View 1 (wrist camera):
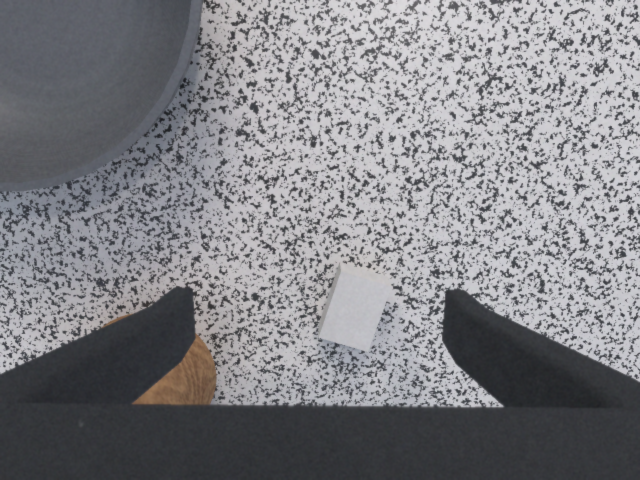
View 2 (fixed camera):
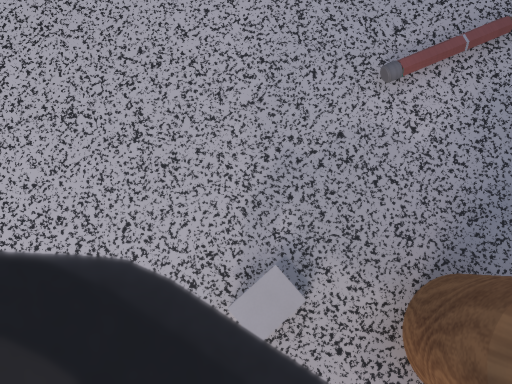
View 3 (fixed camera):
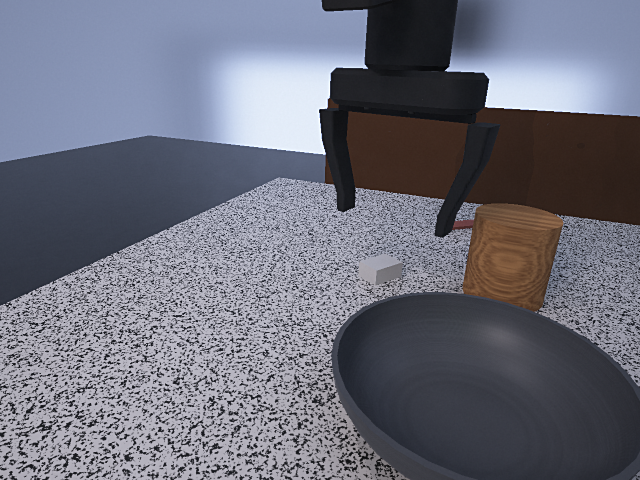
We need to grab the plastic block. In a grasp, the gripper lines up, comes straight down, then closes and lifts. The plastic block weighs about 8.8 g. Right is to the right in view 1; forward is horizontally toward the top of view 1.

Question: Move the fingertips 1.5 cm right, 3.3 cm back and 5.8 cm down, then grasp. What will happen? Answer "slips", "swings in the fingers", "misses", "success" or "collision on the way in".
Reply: success

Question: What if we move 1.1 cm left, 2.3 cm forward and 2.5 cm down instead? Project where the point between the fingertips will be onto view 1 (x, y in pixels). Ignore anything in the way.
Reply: (288, 228)

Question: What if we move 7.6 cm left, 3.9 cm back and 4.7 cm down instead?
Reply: (143, 357)

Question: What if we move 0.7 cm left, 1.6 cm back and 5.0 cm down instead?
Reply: (303, 305)
